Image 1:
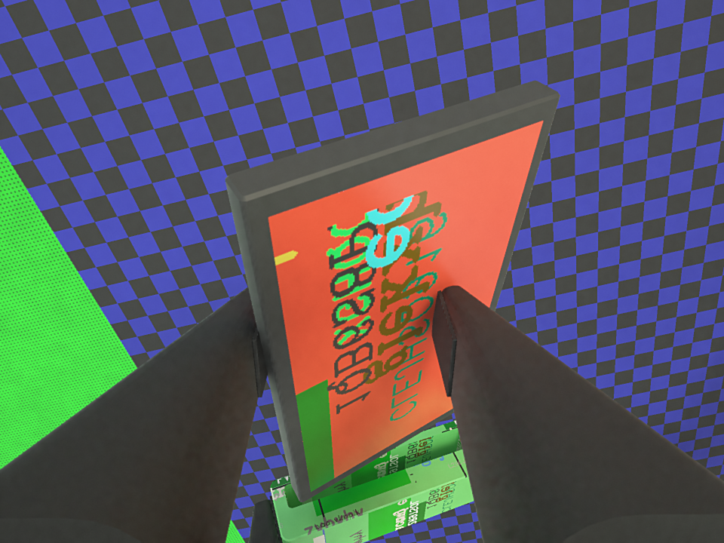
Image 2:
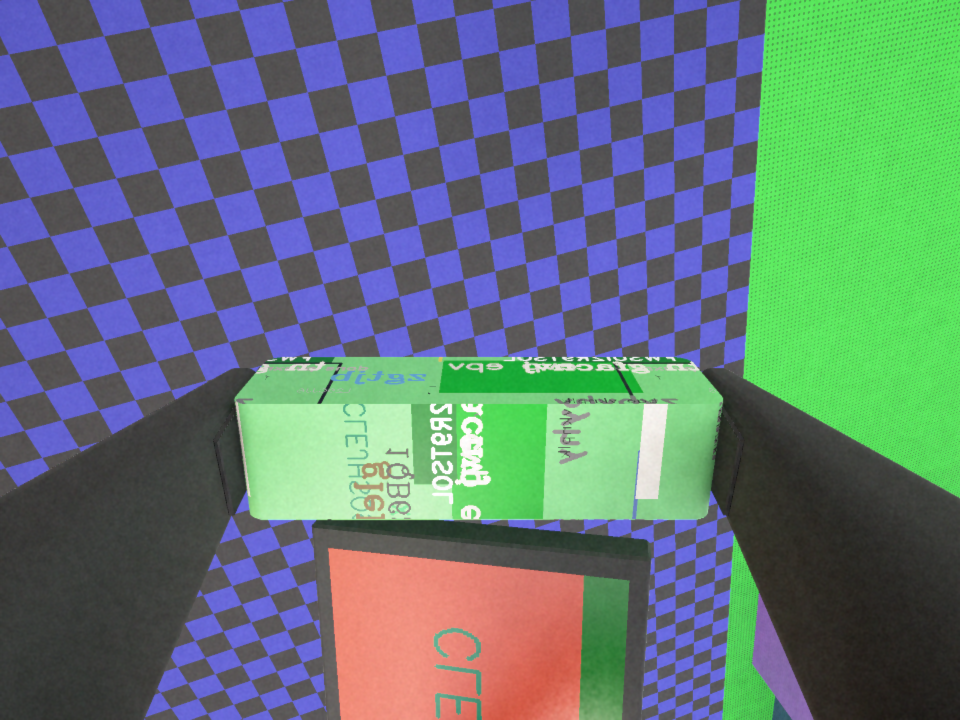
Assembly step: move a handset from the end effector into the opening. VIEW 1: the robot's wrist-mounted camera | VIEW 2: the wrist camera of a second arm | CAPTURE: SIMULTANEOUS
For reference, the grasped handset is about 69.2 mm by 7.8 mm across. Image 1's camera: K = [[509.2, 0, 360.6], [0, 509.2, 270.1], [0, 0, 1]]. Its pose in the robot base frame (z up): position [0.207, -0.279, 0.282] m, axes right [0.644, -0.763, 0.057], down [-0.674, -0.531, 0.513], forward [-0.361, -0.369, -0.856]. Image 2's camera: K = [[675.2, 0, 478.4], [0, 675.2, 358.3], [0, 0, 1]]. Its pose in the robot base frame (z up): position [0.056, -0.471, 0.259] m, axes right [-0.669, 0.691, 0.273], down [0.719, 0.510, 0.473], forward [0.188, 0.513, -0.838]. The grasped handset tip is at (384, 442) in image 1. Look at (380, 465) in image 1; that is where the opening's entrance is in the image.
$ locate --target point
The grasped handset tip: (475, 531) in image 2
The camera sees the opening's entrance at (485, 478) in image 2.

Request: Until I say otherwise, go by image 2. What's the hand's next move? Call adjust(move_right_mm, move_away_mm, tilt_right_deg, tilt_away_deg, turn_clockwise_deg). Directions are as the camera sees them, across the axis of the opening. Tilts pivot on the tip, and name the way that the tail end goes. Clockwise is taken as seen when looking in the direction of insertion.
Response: adjust(1.9, -1.0, -1, 6, 12)
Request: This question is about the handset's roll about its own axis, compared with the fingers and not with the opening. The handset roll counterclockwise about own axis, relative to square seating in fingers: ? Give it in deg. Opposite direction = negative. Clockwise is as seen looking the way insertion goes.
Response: +30.8
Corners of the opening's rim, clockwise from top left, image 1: (283, 486), (460, 426), (471, 446), (288, 509)
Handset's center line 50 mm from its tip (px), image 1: (391, 359)
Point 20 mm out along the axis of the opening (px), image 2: (485, 564)
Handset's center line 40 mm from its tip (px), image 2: (477, 696)
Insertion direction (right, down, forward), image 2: [0.00, -0.94, -0.35]
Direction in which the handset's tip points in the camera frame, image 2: [-0.01, -0.97, -0.25]
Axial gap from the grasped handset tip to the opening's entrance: 12.8 mm
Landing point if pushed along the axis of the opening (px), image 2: (475, 475)
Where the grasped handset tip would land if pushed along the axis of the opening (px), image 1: (383, 461)
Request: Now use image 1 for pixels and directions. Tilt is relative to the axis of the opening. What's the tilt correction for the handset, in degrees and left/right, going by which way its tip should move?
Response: 1.6° right
